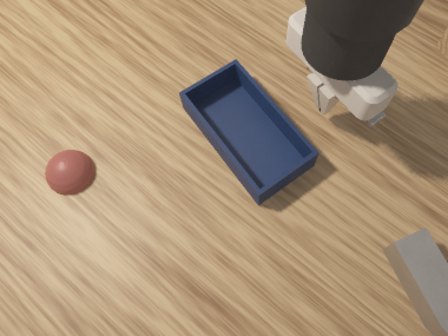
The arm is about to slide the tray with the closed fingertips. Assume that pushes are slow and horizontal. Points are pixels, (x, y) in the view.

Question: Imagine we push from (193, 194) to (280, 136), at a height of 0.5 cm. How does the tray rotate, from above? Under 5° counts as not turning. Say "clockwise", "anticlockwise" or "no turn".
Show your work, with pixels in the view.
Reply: In the view, it goes mostly right.
The center of mass is at (246, 131).
The push's line passes below the center of mass.
Pushing right, below the center of mass, turns it counterclockwise.
Answer: anticlockwise
